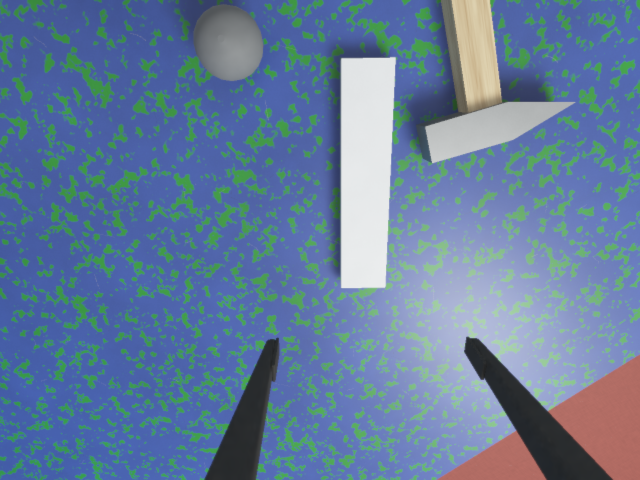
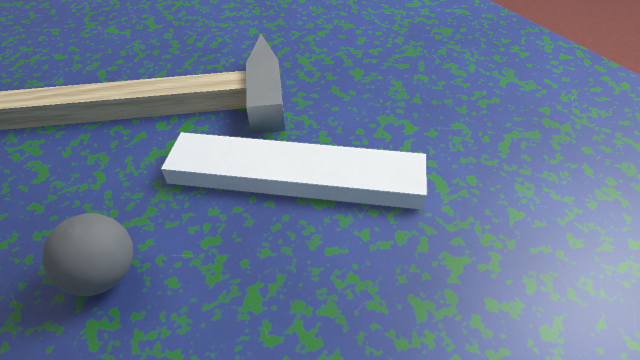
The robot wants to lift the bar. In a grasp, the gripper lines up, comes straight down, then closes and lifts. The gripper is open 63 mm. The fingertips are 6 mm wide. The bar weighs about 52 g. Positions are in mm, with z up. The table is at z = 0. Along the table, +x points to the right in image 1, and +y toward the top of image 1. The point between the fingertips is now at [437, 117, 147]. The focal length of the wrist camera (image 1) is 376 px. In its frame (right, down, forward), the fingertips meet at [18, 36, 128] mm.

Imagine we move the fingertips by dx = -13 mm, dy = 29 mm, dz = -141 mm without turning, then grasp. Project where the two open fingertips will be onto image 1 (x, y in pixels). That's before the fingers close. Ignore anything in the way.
[277, 181] and [371, 181]

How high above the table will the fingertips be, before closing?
6 mm

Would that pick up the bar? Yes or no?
No

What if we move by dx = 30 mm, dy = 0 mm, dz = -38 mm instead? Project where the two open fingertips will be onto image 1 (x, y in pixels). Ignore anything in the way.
[355, 292] and [500, 292]

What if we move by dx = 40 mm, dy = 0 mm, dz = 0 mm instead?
[398, 344] and [582, 343]

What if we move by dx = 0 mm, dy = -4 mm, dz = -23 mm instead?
[285, 318] and [441, 317]

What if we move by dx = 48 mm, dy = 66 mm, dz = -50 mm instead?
[403, 134] and [557, 133]

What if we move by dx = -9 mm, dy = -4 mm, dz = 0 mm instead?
[252, 354] and [436, 353]

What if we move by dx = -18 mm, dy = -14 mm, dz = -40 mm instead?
[248, 318] and [388, 317]

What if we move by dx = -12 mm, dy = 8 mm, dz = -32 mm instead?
[257, 282] and [410, 281]

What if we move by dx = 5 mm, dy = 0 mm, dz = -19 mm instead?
[297, 315] and [460, 314]
